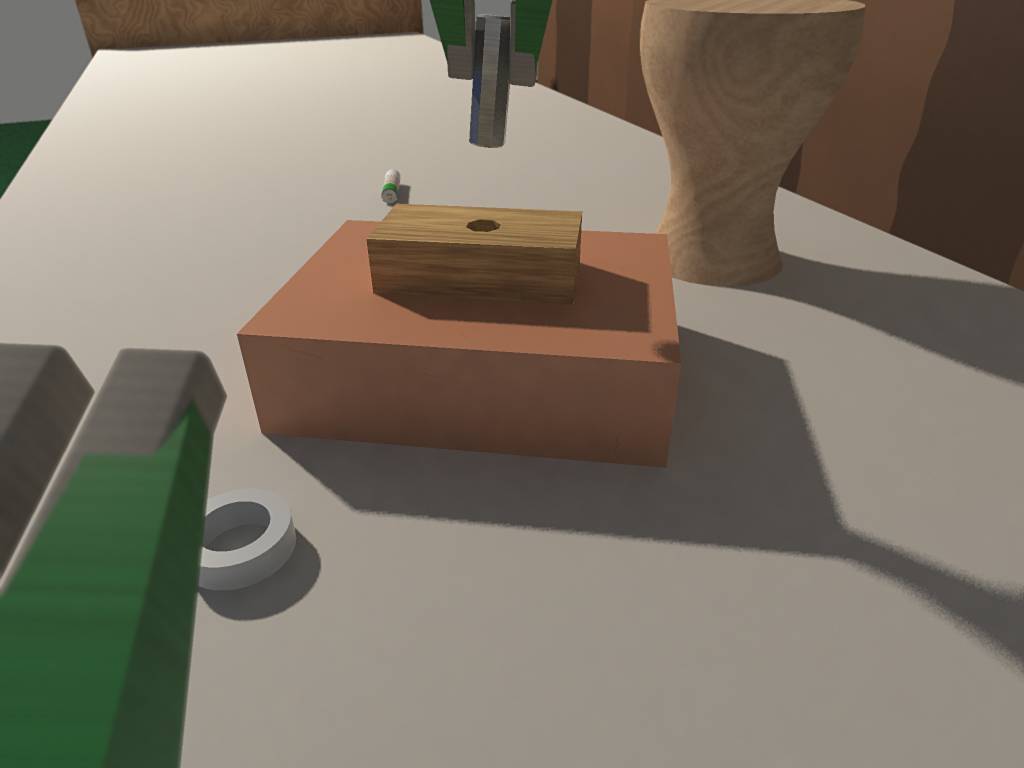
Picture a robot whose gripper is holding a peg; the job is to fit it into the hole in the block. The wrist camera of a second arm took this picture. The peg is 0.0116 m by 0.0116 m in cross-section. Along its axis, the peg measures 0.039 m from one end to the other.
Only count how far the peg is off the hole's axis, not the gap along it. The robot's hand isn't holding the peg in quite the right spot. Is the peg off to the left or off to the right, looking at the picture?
It's off to the right.
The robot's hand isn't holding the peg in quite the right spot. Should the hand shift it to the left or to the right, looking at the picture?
It should shift it to the left.
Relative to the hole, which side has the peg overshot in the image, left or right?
Right
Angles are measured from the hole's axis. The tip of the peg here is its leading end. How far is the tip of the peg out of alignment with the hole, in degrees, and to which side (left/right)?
6 degrees, left
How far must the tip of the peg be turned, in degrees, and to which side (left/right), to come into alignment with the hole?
6 degrees, right
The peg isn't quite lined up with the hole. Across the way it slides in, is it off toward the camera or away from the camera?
toward
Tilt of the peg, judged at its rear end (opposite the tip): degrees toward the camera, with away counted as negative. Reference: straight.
-4°
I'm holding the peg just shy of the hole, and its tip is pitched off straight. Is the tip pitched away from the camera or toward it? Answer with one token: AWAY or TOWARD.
TOWARD
